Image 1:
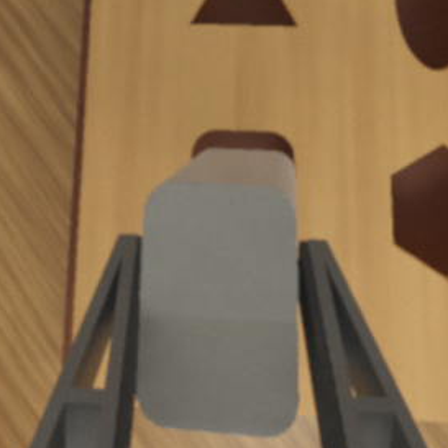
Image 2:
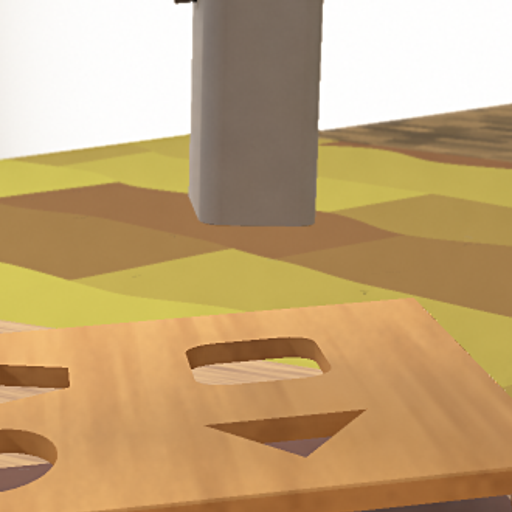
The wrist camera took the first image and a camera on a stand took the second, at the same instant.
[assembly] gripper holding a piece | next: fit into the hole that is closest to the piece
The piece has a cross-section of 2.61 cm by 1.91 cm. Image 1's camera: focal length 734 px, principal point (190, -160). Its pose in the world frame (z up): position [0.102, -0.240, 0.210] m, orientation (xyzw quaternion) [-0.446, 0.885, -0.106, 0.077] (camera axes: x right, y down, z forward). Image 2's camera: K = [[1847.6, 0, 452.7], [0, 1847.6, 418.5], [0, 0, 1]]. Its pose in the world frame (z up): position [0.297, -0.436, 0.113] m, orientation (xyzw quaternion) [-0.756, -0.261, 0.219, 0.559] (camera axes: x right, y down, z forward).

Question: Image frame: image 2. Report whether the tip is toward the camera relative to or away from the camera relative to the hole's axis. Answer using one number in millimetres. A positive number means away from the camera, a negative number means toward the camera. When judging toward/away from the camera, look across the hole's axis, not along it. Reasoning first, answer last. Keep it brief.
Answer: Tip at (250, 209), hole at (257, 359)
Gap along the axis ≈ 26.4 mm
Pushed straight in, it lands at (261, 361)
Its miss has a component of 2.2 px toward the camera
Scale that way ≈ 1.41 px/mm
Offset = 2.2 / 1.41 = 1.6 mm
=> -1.6
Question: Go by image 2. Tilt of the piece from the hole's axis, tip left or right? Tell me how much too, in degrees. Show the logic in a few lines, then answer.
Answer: Tip at (250, 209)
30 mm back along its center line: (255, 28)
If it were straight, that would be at (237, 27)
The difference has a component of 18.0 px right
At about 6.16 px/mm, that's 18.0 / 6.16 = 2.9 mm
Its rear end leans asin(2.9 / 30) = 6° that way, so its tip points left
=> 6° left
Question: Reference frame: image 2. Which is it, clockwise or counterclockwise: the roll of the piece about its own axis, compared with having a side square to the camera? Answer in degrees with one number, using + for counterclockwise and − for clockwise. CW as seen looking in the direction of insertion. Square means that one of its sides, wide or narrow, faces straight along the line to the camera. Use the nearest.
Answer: +7
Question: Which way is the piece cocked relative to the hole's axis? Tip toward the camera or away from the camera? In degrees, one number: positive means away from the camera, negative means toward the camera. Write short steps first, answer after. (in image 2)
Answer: If it were straight, the piece would be seen about 81° from end-on
It's seen about 78° from end-on
Its rear end leans 81 - 78 = 3° toward the camera, so its tip points away from the camera
=> +3
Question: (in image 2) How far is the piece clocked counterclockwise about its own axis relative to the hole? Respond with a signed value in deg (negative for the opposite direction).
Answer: 0
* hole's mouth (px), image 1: (242, 204)
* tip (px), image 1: (243, 226)
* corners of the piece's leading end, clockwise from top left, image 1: (194, 147), (295, 151), (297, 312), (189, 304)
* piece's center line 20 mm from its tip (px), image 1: (235, 250)
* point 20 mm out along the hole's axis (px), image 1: (245, 227)
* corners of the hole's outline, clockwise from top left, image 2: (182, 346), (310, 334), (336, 374), (197, 387)
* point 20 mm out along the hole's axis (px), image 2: (248, 245)
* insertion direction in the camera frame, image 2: [0.04, 0.96, 0.28]
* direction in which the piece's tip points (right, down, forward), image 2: [-0.06, 0.95, 0.31]
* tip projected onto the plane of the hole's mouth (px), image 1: (240, 196)
